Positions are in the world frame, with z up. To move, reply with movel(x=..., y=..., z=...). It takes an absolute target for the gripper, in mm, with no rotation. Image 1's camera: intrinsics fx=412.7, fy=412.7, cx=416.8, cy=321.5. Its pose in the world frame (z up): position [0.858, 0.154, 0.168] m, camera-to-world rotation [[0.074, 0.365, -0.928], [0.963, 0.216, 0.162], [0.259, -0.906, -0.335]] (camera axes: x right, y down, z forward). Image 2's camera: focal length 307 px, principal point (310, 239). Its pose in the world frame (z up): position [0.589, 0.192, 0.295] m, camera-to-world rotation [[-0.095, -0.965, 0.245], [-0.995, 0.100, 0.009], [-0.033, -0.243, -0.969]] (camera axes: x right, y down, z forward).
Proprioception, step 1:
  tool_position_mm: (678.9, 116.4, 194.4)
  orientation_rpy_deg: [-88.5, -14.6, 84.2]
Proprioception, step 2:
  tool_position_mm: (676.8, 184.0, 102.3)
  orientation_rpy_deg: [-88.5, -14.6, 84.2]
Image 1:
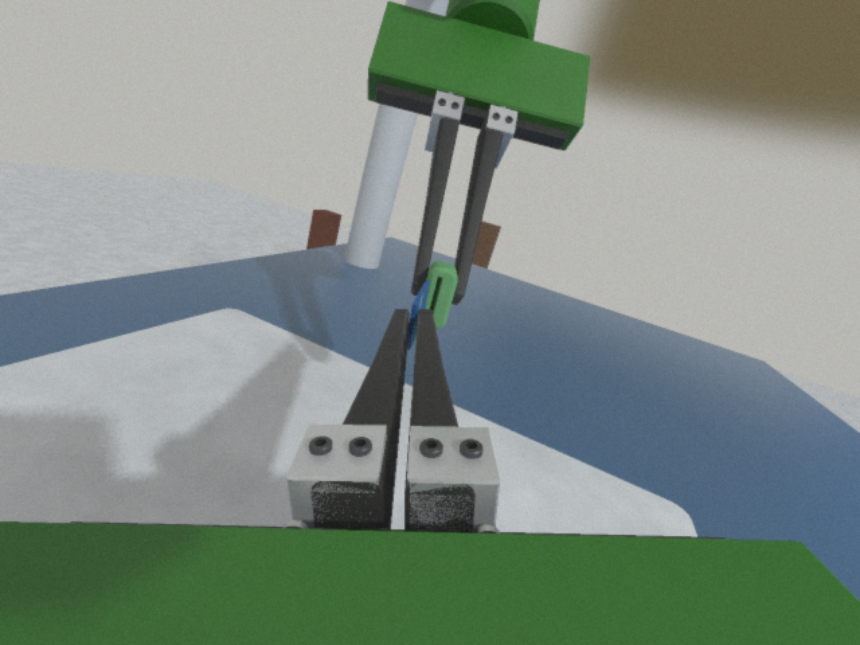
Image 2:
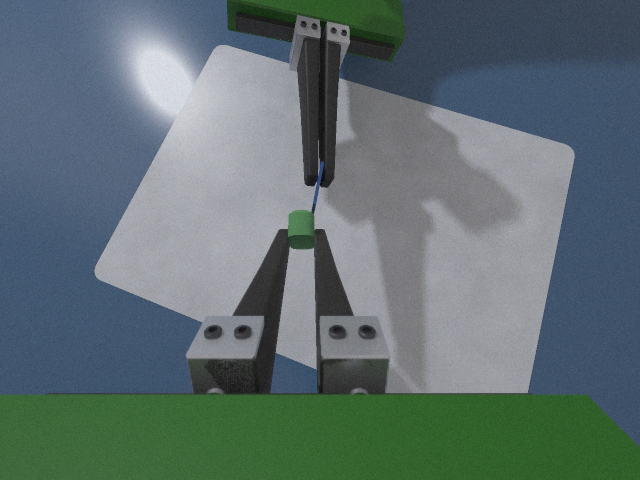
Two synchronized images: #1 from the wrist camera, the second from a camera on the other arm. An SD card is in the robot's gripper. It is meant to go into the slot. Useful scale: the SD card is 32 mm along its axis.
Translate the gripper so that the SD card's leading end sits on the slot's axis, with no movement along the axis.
movel(x=677.3, y=188.9, z=103.5)
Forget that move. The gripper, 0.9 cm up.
movel(x=676.8, y=184.0, z=111.3)
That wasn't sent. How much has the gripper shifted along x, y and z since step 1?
(-2.1, 67.6, -92.1)
